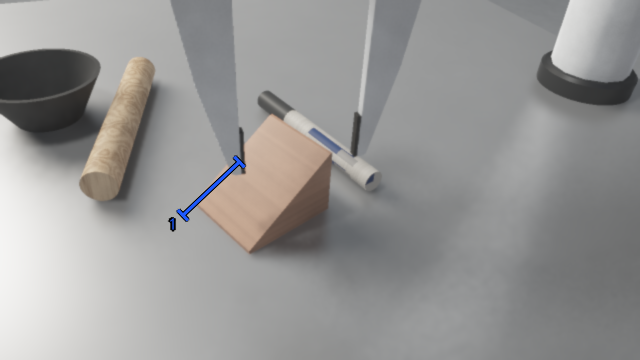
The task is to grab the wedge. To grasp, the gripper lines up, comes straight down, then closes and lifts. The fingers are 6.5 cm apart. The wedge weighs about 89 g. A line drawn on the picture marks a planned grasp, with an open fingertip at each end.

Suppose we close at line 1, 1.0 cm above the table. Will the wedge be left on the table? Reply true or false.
true
